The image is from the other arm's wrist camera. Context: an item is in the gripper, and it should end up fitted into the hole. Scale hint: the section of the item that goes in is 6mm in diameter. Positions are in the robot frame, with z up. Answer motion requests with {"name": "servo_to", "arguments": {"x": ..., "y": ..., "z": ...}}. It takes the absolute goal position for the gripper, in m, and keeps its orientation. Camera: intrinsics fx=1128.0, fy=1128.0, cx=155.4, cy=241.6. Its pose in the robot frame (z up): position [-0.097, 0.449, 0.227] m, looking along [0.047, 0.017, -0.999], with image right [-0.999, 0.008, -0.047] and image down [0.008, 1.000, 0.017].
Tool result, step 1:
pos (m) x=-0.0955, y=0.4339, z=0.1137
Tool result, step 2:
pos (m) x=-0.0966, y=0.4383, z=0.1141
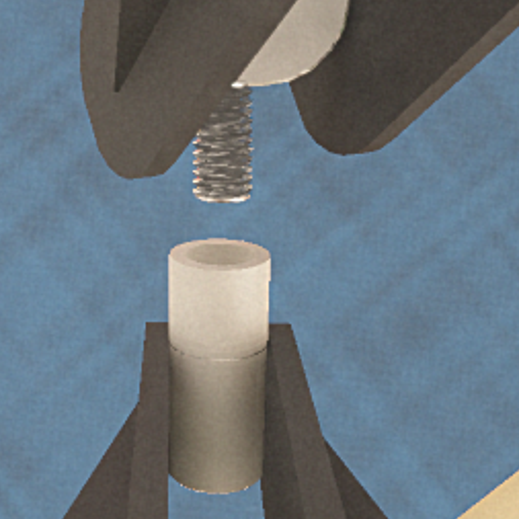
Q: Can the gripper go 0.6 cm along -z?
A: {"name": "servo_to", "arguments": {"x": -0.0966, "y": 0.4383, "z": 0.1081}}

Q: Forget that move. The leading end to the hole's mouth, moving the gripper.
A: {"name": "servo_to", "arguments": {"x": -0.0963, "y": 0.4441, "z": 0.1143}}

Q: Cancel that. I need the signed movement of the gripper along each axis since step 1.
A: x=-0.0011, y=0.0044, z=0.0004
